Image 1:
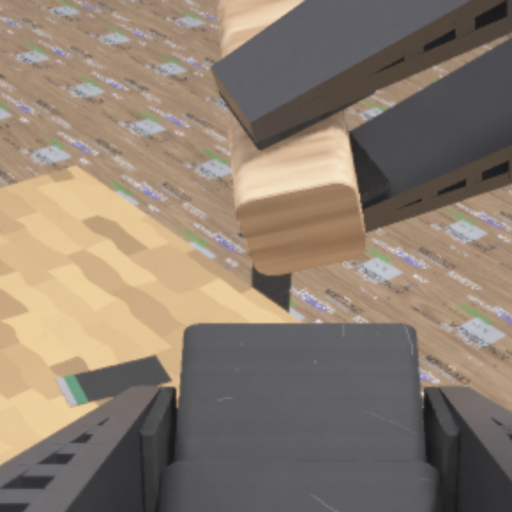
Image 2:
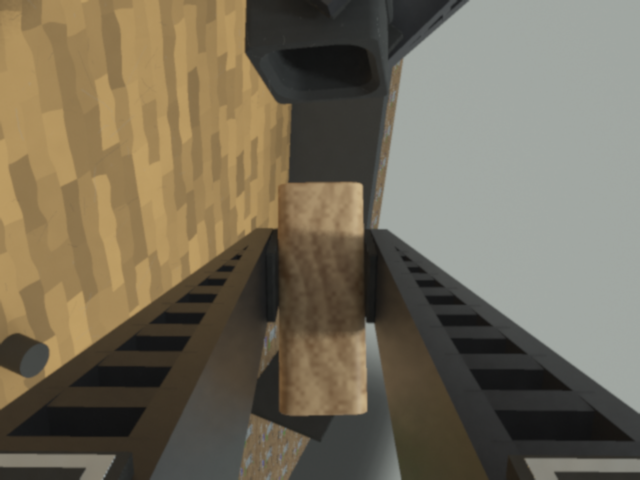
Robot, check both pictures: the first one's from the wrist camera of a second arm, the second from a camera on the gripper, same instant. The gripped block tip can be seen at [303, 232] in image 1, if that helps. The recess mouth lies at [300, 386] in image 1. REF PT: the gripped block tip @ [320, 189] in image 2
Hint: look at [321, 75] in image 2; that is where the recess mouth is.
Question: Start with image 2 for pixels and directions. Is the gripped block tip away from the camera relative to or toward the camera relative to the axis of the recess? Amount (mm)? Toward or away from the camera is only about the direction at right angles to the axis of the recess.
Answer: toward, 1 mm
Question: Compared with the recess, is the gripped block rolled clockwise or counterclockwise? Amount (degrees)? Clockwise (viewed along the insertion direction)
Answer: clockwise, 10.8 deg
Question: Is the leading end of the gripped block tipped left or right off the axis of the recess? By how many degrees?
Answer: left, 1.3 deg
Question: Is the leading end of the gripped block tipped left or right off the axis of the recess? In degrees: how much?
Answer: left, 1.3 deg
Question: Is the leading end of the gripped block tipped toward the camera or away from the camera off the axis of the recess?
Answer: toward
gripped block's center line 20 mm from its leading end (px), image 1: [292, 145]
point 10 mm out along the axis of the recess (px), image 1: [300, 332]
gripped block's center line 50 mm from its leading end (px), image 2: [323, 397]
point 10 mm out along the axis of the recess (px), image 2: [321, 112]
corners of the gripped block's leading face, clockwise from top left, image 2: [276, 182], [363, 181], [357, 195], [282, 196]
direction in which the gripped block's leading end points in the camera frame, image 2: [-0.01, -1.00, 0.08]
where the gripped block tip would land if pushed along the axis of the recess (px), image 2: [321, 74]
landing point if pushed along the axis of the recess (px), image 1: [304, 386]
